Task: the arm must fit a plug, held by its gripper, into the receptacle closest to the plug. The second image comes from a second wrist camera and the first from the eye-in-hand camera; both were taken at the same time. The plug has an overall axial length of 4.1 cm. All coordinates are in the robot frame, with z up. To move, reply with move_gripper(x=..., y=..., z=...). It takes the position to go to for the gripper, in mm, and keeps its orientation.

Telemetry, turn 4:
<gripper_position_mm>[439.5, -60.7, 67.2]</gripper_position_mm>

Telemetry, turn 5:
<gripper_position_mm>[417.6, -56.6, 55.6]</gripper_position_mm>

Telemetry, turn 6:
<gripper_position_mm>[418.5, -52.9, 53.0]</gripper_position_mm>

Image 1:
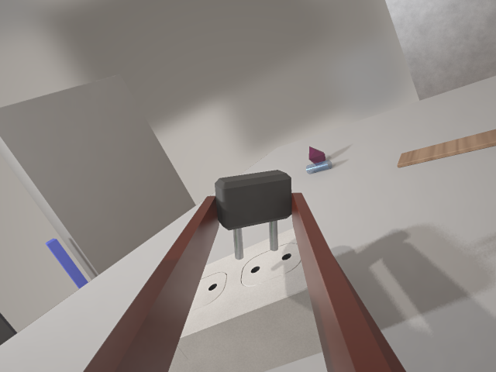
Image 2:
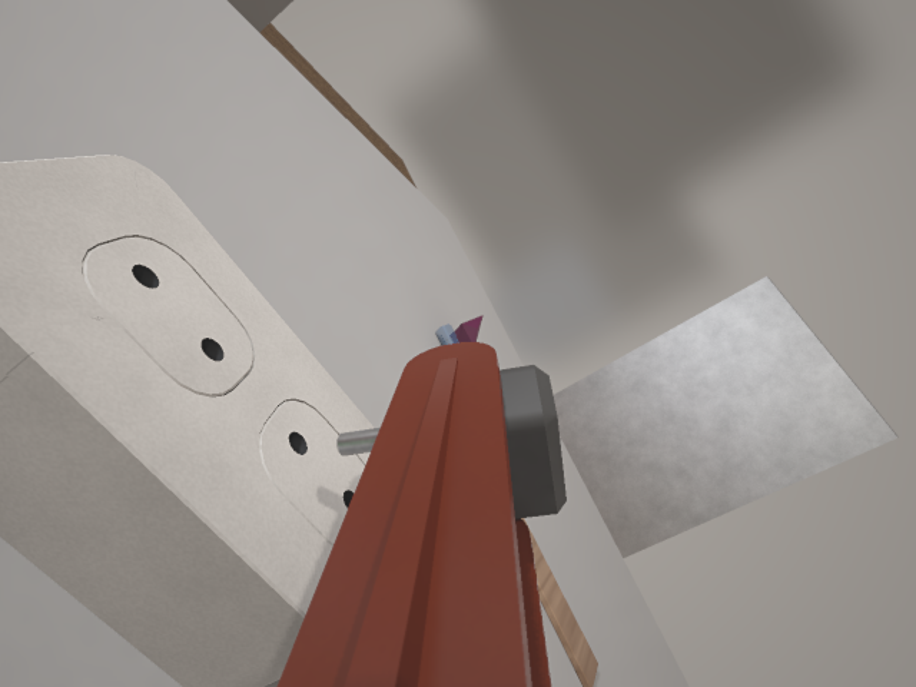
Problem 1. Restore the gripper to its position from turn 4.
move_gripper(x=439.5, y=-60.7, z=67.2)
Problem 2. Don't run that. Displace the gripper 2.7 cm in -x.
move_gripper(x=391.5, y=-52.9, z=53.0)
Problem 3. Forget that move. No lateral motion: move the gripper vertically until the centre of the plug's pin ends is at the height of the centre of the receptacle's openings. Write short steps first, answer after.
Now at [418.5, -52.9, 53.0]
Move by [0.0, 0.0, -13.7]
x: 418.5 + 0.0 = 418.5
y: -52.9 + 0.0 = -52.9
z: 53.0 - 13.7 = 39.3
=> move_gripper(x=418.5, y=-52.9, z=39.3)
